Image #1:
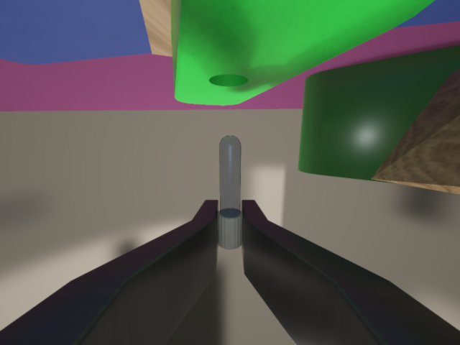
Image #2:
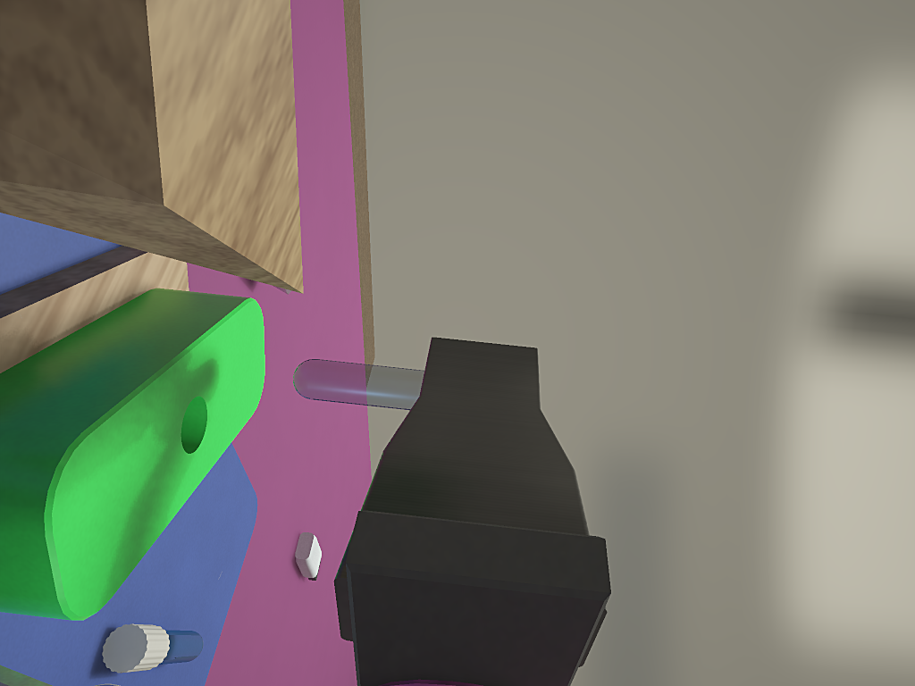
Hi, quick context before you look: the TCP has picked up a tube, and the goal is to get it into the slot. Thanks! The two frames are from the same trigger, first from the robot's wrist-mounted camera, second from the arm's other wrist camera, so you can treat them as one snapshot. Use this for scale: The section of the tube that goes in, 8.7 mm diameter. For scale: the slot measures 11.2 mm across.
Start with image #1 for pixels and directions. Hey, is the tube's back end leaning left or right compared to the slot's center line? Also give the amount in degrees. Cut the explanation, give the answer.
0 deg

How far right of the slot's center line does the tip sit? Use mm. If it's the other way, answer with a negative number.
0.5

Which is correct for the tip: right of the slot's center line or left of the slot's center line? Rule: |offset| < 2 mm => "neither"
neither

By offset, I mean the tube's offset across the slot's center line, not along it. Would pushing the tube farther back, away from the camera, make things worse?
Yes

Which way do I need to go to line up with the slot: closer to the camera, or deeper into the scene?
Closer to the camera.

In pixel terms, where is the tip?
(230, 135)

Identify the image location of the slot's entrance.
(228, 81)

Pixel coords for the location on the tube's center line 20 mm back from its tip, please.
(230, 184)

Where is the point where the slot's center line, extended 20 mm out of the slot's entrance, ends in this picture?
(228, 150)

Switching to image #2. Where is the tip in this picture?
(294, 377)

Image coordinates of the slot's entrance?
(194, 424)

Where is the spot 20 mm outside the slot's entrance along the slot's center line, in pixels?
(296, 435)

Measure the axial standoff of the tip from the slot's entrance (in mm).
15.2

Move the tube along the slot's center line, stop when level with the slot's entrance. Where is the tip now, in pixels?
(224, 369)

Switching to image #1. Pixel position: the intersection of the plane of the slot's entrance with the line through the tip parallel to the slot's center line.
(230, 93)

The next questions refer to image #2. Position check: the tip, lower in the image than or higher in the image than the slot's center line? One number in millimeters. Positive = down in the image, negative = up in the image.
-11.8

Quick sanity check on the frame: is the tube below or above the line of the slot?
Above
